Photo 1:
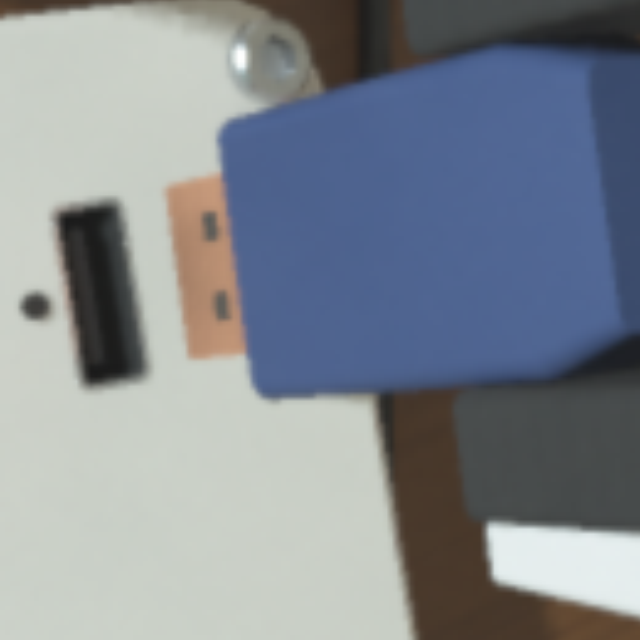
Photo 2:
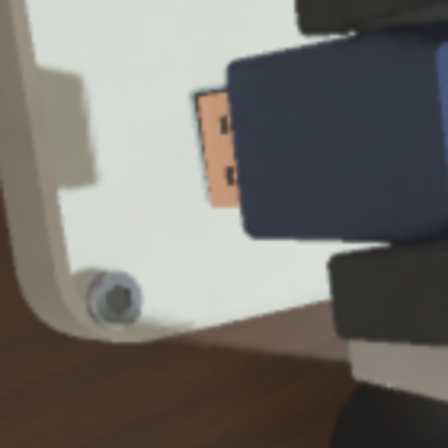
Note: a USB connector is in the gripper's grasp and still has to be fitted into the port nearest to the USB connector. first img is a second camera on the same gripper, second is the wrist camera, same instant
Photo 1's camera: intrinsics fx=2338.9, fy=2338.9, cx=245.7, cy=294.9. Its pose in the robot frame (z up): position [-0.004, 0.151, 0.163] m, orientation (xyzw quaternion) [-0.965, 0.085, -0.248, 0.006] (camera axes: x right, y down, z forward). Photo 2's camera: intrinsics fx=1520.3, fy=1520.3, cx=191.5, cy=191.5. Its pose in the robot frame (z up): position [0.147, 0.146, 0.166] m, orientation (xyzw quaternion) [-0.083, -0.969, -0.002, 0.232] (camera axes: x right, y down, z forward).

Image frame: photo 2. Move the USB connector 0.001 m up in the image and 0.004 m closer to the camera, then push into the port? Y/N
No. That move goes the wrong way. Tilt the USB connector's back end 2.1 degrees farther from the camera, pivoting on its leading end. Twist it 2.5 degrees counterclockwise, as seen from its back end. Shift the USB connector 0.001 m up in the image and 0.004 m farther from the camera. Then push it straight in.
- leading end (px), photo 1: (203,269)
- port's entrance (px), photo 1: (101,294)
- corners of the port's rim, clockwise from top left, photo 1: (54,212), (117,202), (146,374), (84,386)
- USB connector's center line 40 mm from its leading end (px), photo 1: (569,206)
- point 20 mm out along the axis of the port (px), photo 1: (235,276)
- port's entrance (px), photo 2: (220,144)
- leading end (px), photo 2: (222,150)
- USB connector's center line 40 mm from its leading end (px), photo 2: (431,132)
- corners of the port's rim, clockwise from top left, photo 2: (192,92), (230,87), (247,194), (210,201)
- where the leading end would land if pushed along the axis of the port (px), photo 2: (189,154)
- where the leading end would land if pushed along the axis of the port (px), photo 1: (151,276)

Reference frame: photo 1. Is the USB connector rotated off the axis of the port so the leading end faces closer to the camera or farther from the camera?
closer

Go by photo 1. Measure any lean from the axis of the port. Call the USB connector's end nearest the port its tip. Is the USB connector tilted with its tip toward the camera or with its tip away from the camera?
It's tilted 2.1° with its tip toward the camera.
